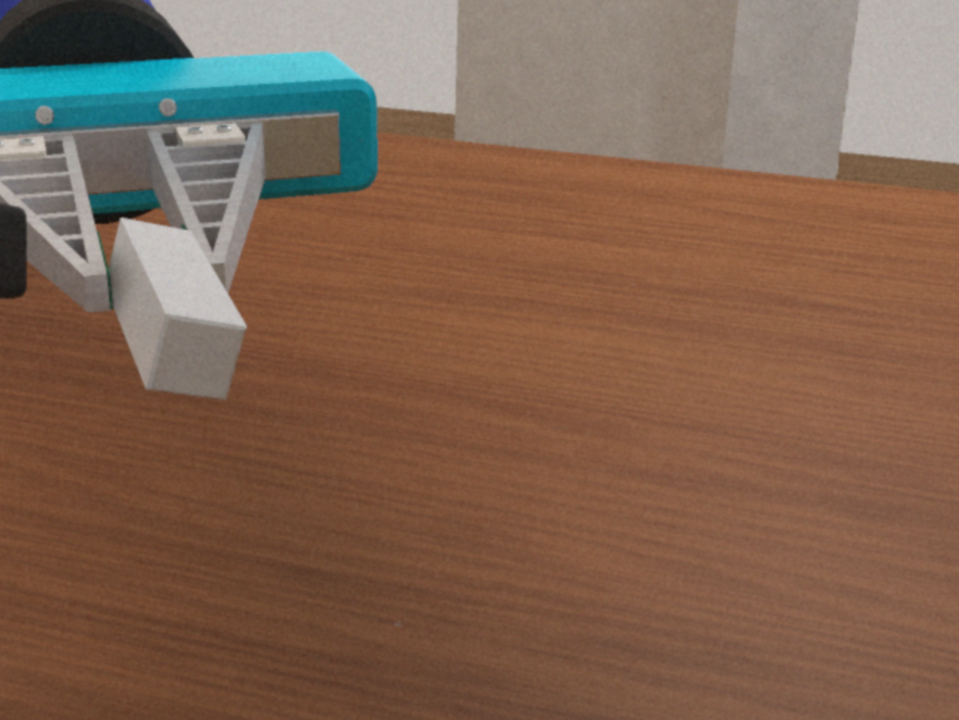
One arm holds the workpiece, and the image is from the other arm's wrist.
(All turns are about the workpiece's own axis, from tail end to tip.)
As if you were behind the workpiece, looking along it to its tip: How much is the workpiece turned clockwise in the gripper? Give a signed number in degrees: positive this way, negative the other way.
-18
